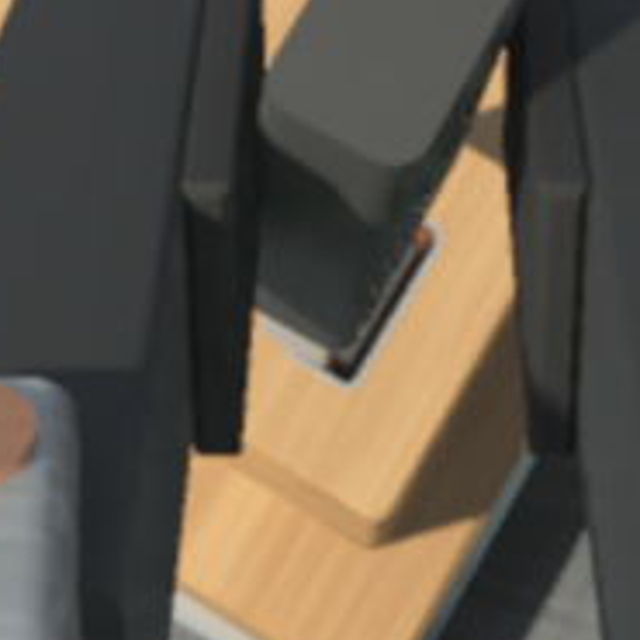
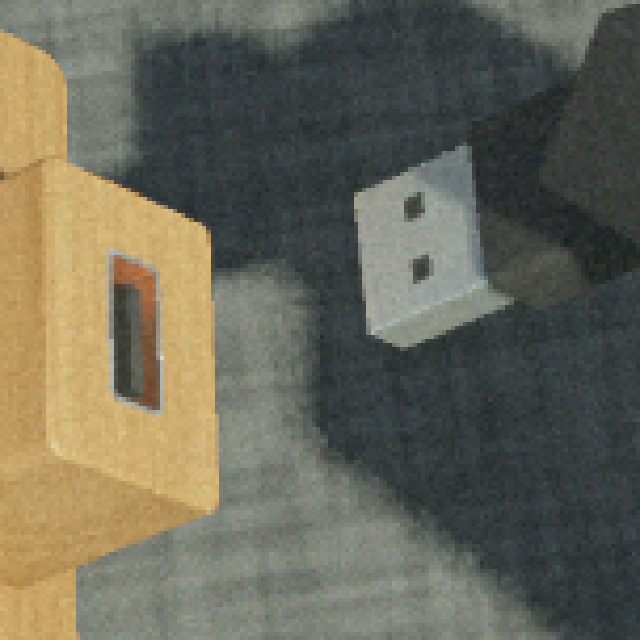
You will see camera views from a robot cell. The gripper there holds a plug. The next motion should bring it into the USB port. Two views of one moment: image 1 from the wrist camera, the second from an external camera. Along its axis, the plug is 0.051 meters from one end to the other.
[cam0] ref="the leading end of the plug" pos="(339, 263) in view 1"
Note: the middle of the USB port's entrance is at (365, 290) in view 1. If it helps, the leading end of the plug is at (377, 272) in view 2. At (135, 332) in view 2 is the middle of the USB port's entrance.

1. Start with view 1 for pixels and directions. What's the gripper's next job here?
Swing the plug's tail end 3° to the left, pivoting on its tip. Turn it 2° clockwise, as seen from its tail end. Move the plug 2.1 mm to the right and 3.5 mm toward the top of the picture. Then guide it straight in.
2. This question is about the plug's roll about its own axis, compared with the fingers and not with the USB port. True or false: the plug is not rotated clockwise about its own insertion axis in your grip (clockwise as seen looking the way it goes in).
False
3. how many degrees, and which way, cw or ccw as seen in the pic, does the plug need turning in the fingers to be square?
29° ccw
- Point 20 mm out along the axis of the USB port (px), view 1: (371, 226)
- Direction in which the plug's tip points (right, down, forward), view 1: [-0.08, 0.40, 0.91]
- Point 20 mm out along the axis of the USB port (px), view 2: (321, 249)
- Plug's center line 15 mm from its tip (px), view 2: (534, 203)
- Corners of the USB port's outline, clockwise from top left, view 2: (110, 252), (155, 272), (160, 413), (113, 394)
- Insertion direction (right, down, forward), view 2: [-0.80, 0.33, 0.50]
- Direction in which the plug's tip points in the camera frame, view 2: [-0.82, 0.34, 0.46]
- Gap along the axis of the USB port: 25.5 mm
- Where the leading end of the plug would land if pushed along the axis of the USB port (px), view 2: (136, 378)
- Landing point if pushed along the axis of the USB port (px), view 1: (335, 340)
